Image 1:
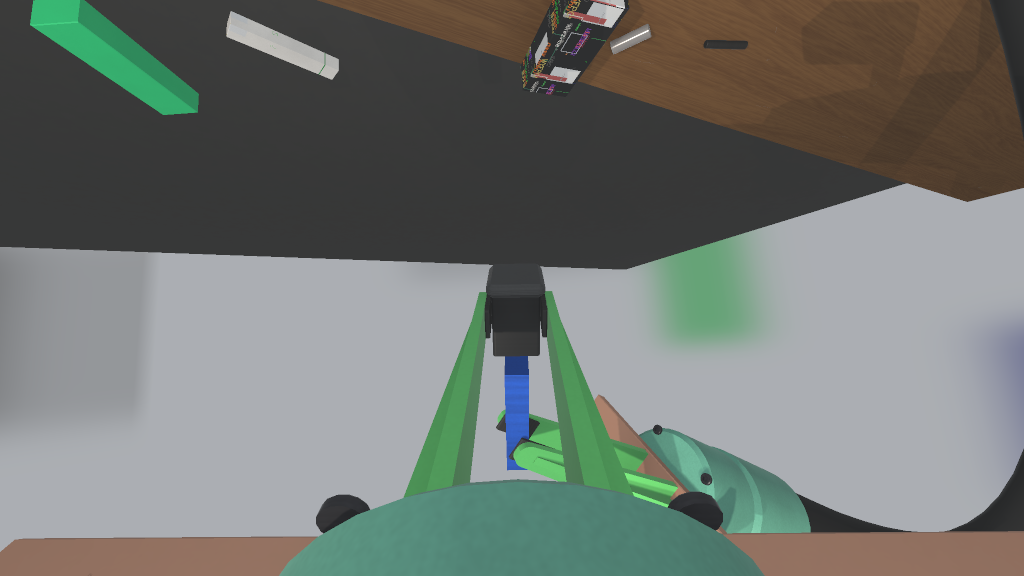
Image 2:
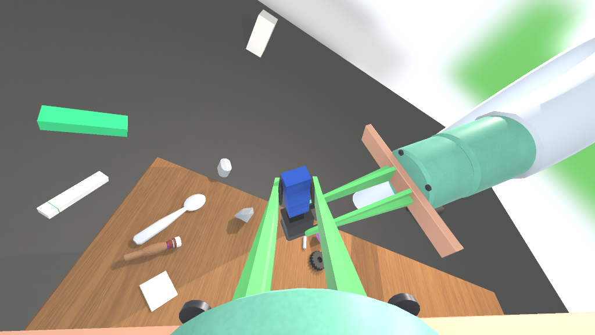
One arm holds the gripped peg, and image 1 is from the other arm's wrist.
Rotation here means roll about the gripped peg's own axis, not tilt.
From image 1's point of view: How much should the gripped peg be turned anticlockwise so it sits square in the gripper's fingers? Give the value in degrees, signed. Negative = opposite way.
18.9
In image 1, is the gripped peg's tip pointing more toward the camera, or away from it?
toward
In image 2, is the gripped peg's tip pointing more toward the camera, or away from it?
away
